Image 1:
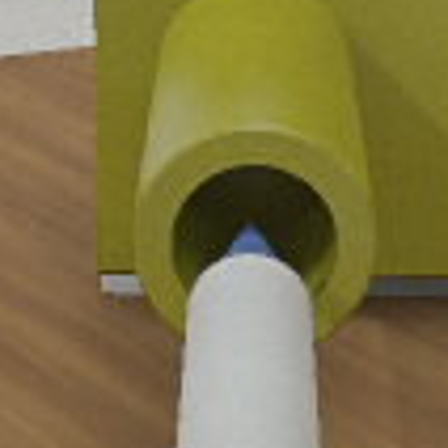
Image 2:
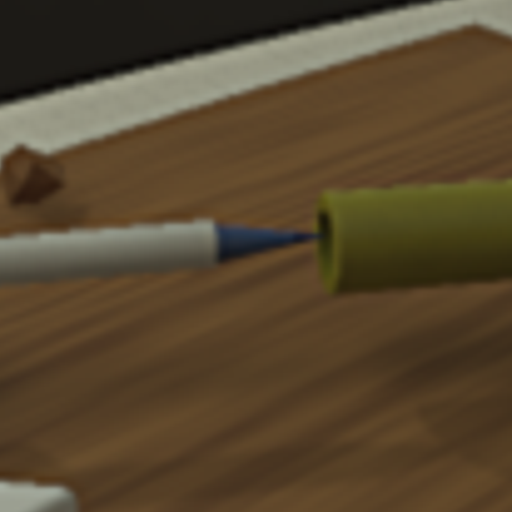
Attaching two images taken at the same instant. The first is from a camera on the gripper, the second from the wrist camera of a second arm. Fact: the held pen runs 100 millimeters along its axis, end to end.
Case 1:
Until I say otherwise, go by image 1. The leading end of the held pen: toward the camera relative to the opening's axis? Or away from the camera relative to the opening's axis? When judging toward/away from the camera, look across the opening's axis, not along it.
toward
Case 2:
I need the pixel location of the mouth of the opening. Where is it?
(254, 245)
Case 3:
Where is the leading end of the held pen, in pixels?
(250, 230)
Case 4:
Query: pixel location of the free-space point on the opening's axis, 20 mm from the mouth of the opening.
(254, 319)
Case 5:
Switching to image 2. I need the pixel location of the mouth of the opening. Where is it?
(325, 244)
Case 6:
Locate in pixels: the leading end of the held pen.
(319, 236)
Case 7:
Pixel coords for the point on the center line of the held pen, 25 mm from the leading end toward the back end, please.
(200, 245)
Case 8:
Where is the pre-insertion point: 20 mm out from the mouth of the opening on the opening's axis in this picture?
(231, 252)
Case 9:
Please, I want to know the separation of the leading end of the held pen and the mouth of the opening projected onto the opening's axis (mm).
1.4
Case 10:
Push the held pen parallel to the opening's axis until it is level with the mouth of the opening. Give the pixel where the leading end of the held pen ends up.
(325, 235)
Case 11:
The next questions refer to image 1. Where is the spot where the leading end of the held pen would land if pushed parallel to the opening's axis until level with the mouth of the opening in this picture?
(250, 225)
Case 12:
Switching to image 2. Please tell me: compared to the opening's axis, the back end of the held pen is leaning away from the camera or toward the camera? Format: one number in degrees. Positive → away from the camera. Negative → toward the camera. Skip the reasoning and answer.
0
